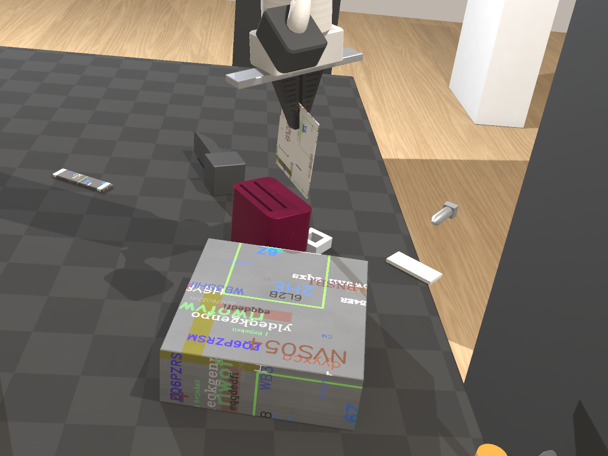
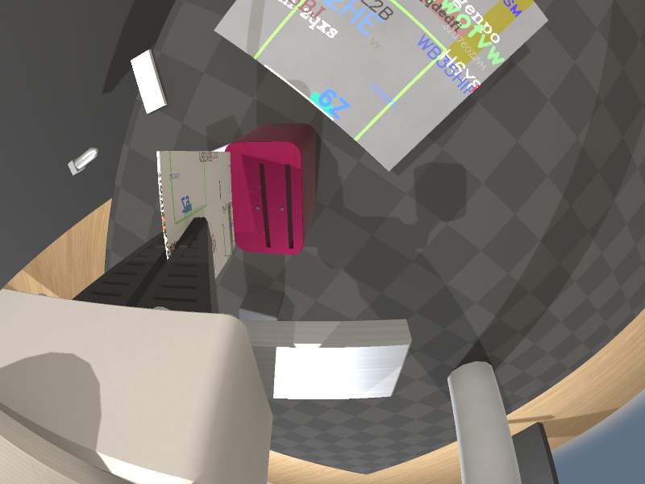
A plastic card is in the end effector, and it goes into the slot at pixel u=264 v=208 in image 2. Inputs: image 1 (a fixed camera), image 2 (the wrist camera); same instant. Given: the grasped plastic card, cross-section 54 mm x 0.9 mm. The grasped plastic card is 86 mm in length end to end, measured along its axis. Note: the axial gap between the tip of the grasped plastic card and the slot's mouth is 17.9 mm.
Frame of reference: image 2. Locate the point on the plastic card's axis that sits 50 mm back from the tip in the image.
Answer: (203, 220)
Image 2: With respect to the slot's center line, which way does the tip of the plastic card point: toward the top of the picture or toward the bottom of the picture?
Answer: down
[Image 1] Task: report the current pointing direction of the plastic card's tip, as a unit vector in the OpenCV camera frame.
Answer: [-0.11, 0.66, 0.74]
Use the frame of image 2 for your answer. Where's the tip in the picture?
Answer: (231, 201)
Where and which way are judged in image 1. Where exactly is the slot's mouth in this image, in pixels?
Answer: (269, 194)
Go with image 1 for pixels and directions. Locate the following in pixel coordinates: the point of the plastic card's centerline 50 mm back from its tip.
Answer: (296, 138)
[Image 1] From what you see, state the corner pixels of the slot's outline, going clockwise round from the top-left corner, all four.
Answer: (252, 182), (255, 181), (287, 207), (284, 208)
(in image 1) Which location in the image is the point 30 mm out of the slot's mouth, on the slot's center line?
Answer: (272, 165)
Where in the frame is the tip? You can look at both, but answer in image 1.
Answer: (291, 180)
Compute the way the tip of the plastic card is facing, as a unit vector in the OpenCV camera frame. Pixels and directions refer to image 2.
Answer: [-0.07, -0.29, 0.95]
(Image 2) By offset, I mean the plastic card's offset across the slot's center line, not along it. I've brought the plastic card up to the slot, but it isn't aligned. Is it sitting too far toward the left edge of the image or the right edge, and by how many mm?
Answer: The left edge, 13.4 mm
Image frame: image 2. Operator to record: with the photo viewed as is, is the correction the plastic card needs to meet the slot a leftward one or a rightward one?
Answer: Rightward
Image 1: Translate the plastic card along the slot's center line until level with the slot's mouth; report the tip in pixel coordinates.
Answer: (289, 197)
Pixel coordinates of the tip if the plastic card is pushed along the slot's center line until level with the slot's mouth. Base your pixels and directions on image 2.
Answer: (242, 189)
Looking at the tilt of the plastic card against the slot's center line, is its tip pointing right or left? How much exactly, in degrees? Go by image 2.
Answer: left, 10°
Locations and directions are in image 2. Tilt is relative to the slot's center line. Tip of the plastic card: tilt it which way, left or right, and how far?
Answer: 10° to the right
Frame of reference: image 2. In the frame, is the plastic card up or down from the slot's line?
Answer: It's up from the line in the frame.
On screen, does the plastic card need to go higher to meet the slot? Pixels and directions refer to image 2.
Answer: No
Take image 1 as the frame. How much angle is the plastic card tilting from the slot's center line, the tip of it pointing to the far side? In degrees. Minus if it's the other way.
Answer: 18
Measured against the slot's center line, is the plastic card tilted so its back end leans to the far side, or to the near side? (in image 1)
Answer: near side
